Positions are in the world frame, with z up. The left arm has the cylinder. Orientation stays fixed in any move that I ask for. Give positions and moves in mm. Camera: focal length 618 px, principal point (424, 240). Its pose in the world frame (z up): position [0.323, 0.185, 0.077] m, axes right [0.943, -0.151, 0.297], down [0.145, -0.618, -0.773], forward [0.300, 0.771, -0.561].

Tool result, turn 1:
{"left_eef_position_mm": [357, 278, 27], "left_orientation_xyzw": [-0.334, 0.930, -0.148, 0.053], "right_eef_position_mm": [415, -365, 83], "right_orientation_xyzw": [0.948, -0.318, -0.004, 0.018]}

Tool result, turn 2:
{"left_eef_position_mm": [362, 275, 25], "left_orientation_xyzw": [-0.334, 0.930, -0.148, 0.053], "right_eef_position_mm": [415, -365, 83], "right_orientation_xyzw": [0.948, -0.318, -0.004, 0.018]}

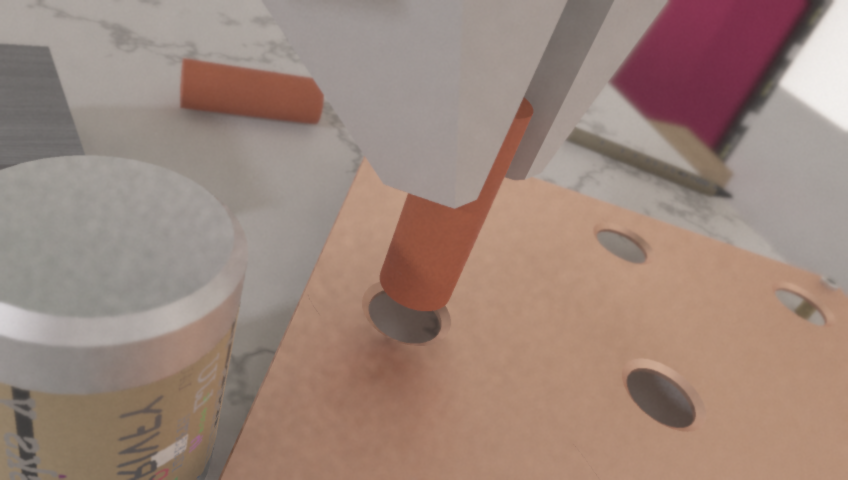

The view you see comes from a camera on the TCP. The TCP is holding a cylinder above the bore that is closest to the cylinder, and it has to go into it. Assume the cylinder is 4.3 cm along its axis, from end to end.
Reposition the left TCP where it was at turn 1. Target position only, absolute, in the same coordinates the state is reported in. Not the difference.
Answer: [357, 278, 27]
